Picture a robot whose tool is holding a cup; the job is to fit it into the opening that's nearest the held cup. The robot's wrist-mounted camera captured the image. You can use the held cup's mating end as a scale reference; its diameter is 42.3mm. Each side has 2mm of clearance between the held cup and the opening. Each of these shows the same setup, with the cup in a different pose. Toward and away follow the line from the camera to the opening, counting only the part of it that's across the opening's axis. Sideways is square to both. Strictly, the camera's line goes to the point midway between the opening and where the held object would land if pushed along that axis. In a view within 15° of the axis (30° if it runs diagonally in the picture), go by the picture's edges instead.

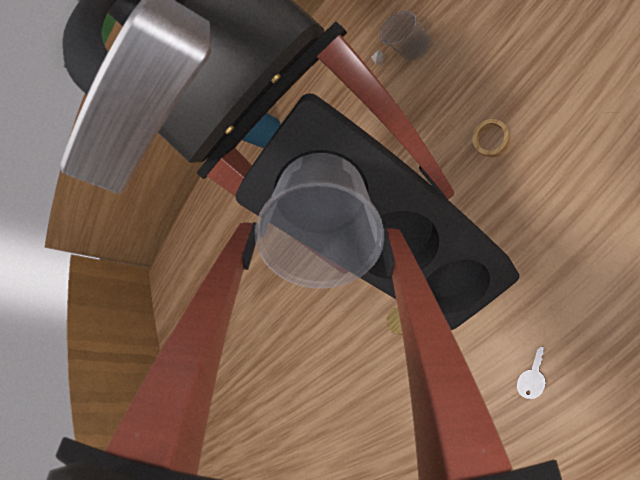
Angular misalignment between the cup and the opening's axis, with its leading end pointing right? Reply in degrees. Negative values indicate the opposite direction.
0
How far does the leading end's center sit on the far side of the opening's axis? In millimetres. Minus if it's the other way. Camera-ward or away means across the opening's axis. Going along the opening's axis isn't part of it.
-1.1
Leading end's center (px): [321, 193]
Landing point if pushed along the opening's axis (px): [321, 192]
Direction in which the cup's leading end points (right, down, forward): [0.04, -0.56, 0.83]
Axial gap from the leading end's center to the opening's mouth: 1.5 mm

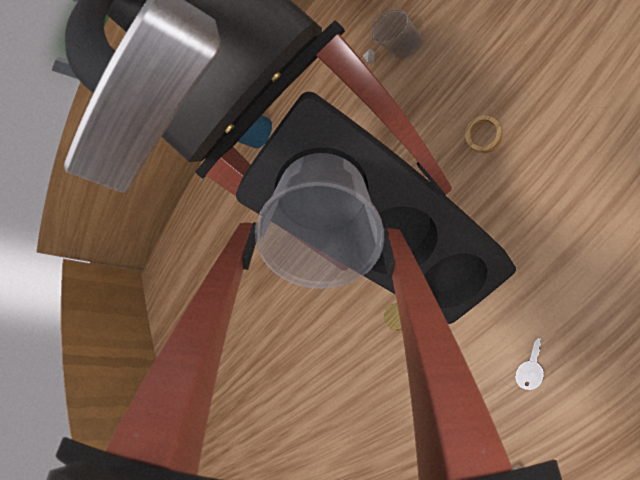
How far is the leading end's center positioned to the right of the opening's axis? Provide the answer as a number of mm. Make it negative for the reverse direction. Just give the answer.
+0.2
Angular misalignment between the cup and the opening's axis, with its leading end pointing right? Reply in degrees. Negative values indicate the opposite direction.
+3
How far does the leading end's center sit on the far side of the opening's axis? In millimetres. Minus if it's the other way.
-0.4
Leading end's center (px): [322, 194]
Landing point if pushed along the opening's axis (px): [322, 190]
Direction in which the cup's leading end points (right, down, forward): [0.05, -0.56, 0.83]
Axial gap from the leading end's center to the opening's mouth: 3.5 mm

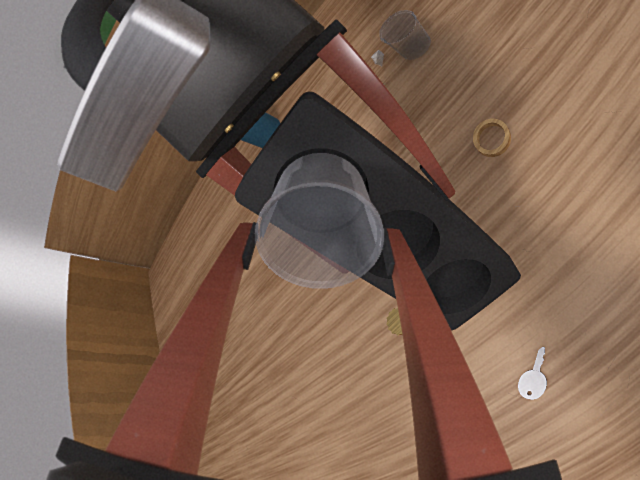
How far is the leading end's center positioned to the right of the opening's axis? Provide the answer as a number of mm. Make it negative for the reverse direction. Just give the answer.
0.0
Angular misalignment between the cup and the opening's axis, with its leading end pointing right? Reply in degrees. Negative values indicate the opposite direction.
0
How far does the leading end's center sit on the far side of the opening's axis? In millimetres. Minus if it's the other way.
0.0
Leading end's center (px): [321, 193]
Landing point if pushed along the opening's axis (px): [321, 193]
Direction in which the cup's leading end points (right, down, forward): [0.04, -0.56, 0.83]
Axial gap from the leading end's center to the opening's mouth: 0.7 mm

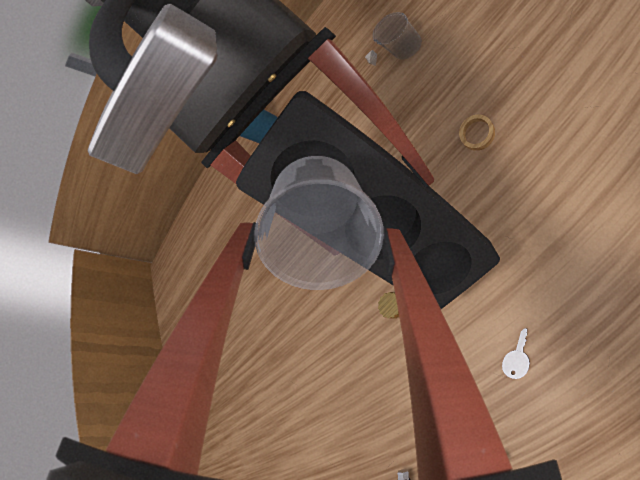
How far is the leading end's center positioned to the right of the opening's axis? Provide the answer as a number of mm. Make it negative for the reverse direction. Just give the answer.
+2.6
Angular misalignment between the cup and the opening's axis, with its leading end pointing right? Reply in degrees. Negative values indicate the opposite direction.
-3
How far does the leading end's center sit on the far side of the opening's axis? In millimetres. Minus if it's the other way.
-2.3
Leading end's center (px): [316, 197]
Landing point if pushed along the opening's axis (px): [317, 177]
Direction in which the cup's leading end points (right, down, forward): [-0.03, -0.51, 0.86]
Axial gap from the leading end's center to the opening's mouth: 23.2 mm

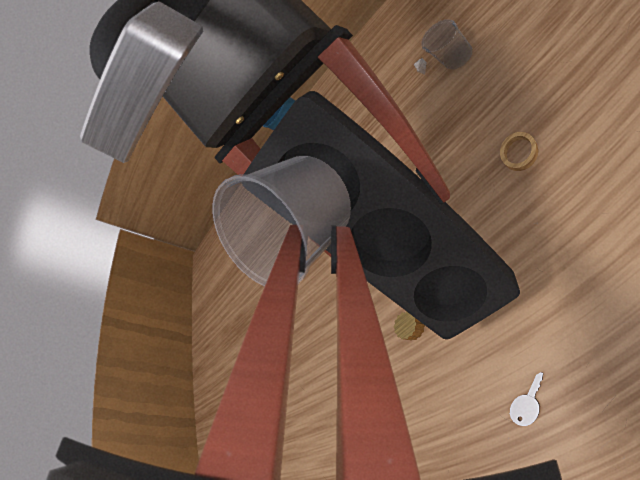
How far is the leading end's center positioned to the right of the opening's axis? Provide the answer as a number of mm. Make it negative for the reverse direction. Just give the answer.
+1.2
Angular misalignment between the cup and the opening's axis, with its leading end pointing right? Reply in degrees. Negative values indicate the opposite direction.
+18
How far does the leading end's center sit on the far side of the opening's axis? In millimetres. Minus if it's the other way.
-2.7
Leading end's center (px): [311, 198]
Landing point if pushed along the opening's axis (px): [320, 182]
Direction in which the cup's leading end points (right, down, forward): [0.55, -0.45, 0.70]
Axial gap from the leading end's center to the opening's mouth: 19.2 mm

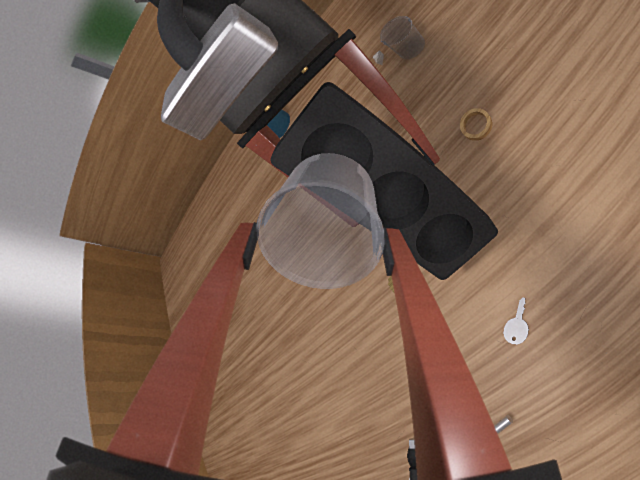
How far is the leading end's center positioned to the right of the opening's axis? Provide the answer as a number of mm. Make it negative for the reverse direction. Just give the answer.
-4.5
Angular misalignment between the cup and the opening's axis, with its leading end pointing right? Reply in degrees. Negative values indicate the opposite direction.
+7
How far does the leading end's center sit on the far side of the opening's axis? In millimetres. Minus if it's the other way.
-4.7
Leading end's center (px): [330, 194]
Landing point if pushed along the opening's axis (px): [329, 151]
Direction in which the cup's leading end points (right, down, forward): [0.15, -0.56, 0.82]
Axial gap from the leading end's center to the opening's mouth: 59.3 mm

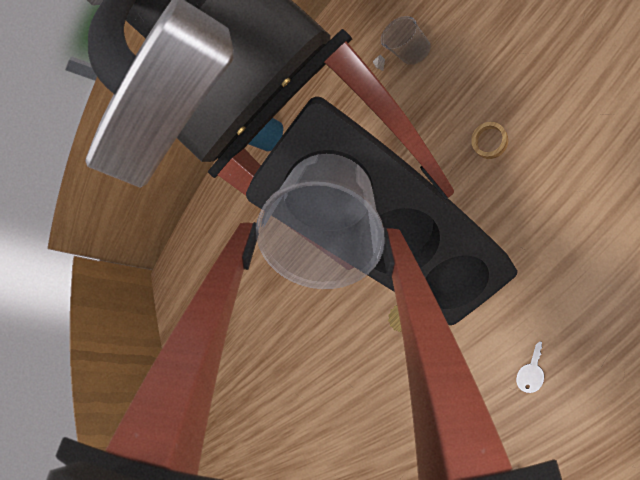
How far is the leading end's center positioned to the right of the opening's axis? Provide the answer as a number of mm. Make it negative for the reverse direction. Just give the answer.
+0.4
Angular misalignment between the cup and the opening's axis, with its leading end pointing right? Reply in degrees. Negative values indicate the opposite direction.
+5
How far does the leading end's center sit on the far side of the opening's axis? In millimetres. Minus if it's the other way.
-3.8
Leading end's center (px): [328, 195]
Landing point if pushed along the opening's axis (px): [328, 185]
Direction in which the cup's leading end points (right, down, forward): [0.13, -0.55, 0.83]
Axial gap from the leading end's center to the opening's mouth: 10.2 mm

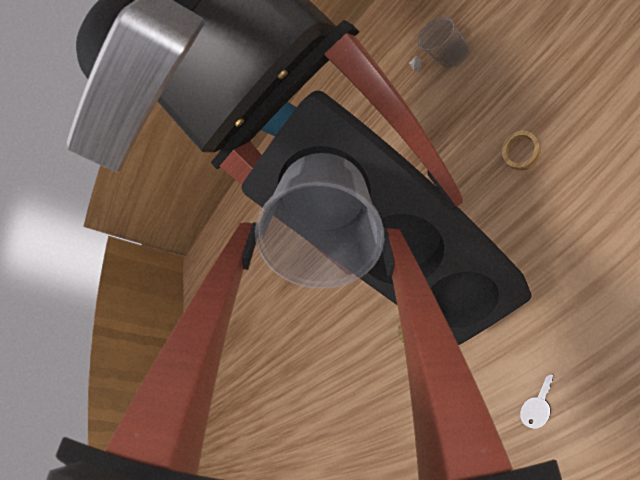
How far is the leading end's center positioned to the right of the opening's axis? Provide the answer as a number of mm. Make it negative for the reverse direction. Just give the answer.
+0.4
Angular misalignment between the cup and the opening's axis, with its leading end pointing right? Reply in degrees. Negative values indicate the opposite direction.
-8
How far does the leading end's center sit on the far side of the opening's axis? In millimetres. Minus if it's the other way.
0.0
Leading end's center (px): [322, 194]
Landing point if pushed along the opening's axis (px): [324, 191]
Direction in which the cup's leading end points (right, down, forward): [0.06, -0.56, 0.83]
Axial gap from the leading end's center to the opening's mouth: 3.0 mm
